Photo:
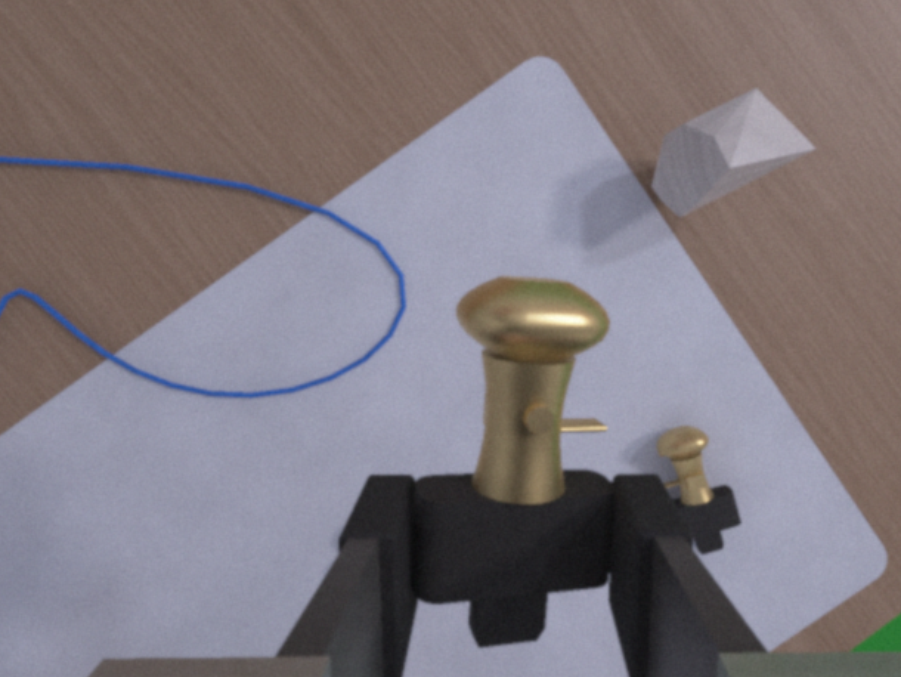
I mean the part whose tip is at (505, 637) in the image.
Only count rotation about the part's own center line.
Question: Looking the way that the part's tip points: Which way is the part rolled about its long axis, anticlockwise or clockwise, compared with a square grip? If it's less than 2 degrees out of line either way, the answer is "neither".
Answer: anticlockwise
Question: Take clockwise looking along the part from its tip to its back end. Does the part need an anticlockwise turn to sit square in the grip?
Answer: yes
